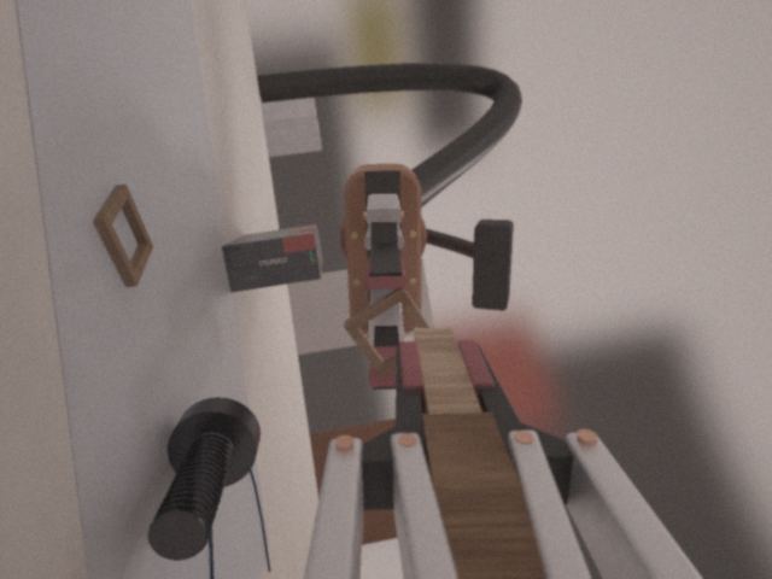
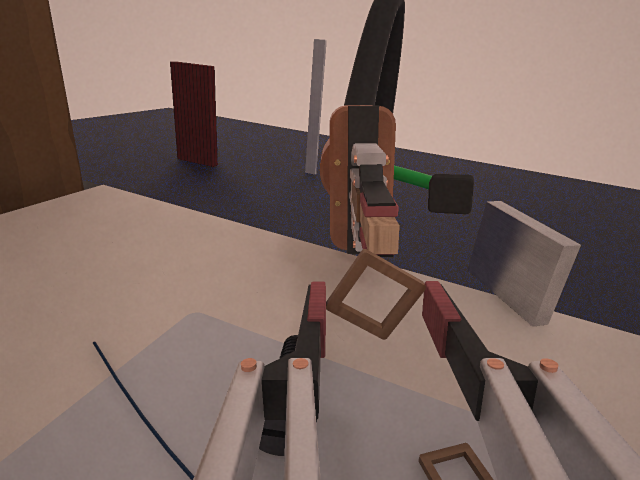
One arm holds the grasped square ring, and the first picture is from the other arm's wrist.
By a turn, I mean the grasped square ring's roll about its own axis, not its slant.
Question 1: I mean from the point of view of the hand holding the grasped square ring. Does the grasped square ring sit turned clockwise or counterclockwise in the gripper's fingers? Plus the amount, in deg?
Clockwise, 32°
